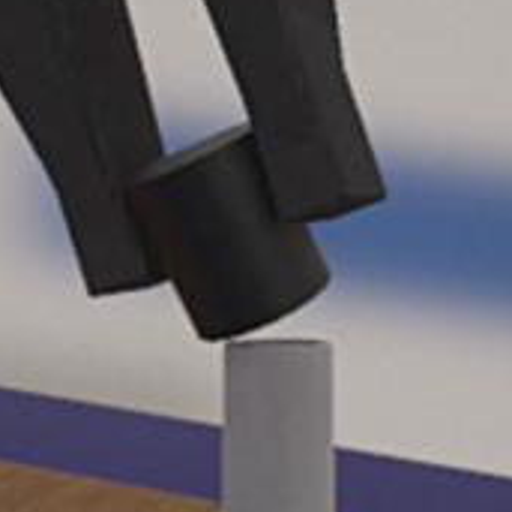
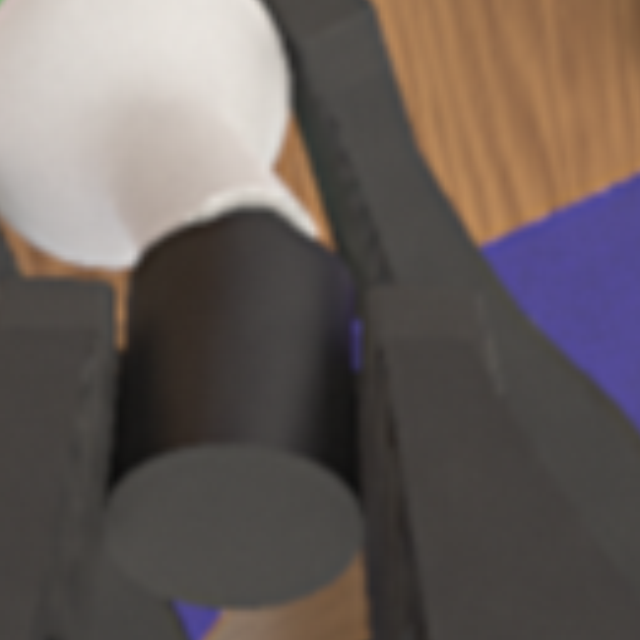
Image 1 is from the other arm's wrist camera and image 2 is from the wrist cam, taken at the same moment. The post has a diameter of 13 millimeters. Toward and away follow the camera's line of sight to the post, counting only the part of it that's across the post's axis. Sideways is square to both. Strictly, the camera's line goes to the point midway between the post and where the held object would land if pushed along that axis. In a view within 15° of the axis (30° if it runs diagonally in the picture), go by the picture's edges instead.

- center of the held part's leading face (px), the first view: (265, 306)
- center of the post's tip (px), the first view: (278, 342)
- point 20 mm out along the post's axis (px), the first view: (278, 172)
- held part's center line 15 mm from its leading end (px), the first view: (211, 193)
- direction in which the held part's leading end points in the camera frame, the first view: [0.42, 0.89, 0.20]
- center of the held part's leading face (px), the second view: (239, 294)
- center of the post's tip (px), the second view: (243, 267)
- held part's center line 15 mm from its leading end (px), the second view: (234, 463)
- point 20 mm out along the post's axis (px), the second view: (333, 395)
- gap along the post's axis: 4 mm
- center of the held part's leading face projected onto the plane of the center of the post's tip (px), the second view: (223, 270)
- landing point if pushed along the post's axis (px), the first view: (265, 341)

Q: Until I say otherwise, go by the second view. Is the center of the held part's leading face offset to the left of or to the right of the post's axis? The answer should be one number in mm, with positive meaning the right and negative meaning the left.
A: -1

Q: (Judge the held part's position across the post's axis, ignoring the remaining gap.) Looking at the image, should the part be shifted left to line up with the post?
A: No

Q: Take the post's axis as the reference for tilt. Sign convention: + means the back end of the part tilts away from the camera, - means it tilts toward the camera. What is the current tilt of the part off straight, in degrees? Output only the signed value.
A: +9.3

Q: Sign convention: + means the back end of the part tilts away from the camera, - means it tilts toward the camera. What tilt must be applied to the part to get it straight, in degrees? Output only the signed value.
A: -9.3

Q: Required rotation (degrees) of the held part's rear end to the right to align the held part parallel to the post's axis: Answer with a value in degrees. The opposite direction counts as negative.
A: 26.7

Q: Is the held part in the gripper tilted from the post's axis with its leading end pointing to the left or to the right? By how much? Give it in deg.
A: 26.7° right

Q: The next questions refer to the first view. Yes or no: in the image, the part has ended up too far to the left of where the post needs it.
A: Yes
